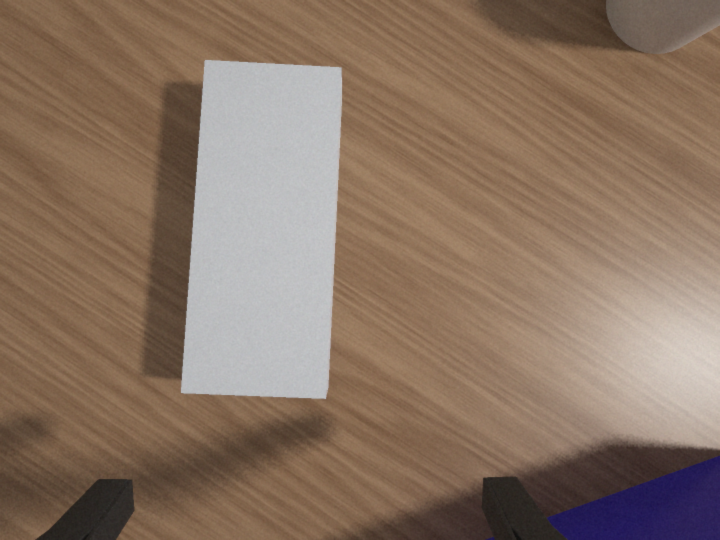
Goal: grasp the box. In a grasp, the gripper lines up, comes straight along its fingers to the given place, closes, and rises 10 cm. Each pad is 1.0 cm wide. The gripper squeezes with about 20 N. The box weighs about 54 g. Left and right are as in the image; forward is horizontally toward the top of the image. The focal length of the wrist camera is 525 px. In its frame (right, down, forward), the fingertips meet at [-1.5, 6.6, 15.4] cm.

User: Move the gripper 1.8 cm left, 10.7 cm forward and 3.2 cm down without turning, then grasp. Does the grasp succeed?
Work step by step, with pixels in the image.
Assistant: Open fingertips: [128, 164] and [405, 167]
Their height above the table: 3.9 cm
Way in: clear.
Between the pads: nothing. They close 0.7 cm short of it.
Answer: No

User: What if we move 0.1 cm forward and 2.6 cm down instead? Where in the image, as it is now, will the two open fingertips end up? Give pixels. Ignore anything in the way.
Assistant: [164, 465] and [462, 464]
